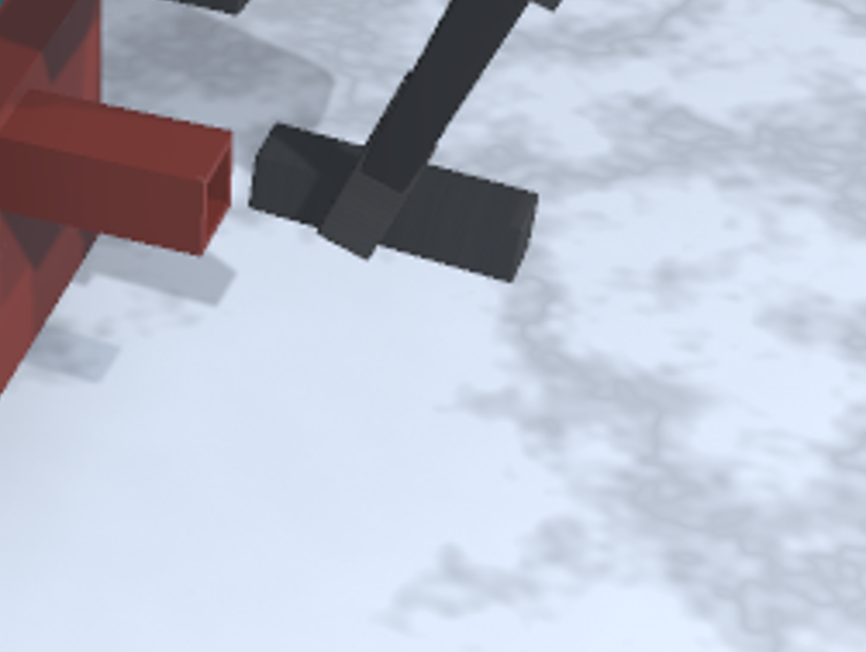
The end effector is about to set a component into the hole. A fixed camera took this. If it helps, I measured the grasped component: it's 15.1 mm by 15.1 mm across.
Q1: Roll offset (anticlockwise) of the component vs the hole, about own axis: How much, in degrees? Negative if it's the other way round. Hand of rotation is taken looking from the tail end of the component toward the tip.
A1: -1
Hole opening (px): (217, 193)
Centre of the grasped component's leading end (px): (261, 164)
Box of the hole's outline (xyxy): [205, 146, 229, 241]
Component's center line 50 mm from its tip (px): (483, 227)
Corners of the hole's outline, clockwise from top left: (229, 146), (227, 202), (205, 241), (207, 184)
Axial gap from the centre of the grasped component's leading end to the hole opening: 2.9 mm
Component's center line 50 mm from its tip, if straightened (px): (485, 213)
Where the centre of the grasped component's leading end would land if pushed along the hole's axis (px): (248, 162)
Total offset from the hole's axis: 24.3 mm
